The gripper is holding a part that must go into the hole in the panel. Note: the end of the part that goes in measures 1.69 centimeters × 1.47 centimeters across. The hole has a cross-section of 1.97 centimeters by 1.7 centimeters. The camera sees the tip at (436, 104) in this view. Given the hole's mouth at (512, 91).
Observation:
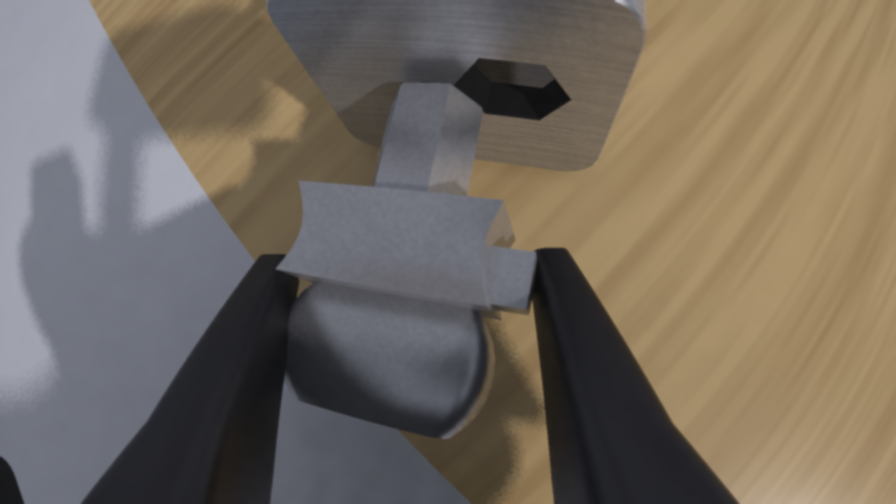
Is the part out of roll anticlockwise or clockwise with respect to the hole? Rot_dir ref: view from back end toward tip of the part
anticlockwise
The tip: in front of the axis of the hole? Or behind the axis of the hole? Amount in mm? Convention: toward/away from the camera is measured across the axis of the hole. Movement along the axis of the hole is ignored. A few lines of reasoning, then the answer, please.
Tip at (436, 104), hole at (512, 91)
Gap along the axis ≈ 2.6 mm
Pushed straight in, it lands at (439, 92)
Its miss has a component of 14.6 px away from the viewer
Scale that way ≈ 2.96 px/mm
Offset = 14.6 / 2.96 = 4.9 mm
Answer: 4.9 mm behind
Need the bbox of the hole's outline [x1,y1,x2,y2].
[458, 60, 566, 118]
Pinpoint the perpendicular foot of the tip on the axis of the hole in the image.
(510, 104)
